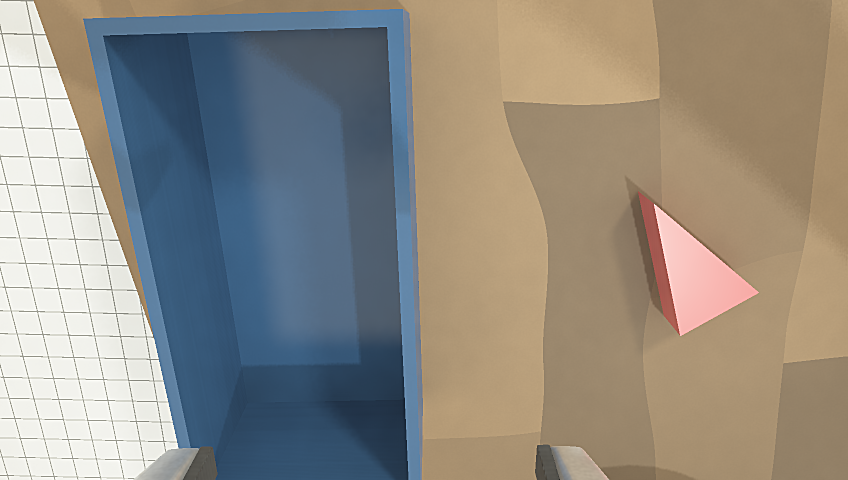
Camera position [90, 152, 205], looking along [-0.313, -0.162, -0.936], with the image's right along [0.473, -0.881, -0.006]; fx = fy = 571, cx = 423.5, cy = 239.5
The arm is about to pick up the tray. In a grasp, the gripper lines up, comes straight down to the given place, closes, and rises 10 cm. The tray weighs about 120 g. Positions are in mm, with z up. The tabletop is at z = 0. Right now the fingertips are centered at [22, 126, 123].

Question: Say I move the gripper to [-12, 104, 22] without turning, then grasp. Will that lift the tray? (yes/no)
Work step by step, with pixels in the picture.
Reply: Open fingertips: [334, 351] and [488, 350]
Their height above the table: 22 mm
Way in: clear.
The fingers overlap it by 34 mm from their tips.
Width at the pads: 3 mm
Once gripped, the pads press on it head-on.
Weight: about 120 g
Center of mass: [303, 256], 54 mm horizontally from the middle of where it's gripped
The pads can hold that.
Answer: yes

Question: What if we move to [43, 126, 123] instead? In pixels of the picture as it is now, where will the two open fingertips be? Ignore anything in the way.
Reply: [262, 369] and [604, 367]

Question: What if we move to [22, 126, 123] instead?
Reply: [215, 461] and [534, 459]

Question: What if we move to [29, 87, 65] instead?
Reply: [428, 348] and [631, 346]

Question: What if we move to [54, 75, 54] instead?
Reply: [504, 277] and [701, 275]

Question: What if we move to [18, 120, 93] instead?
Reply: [280, 388] and [527, 387]
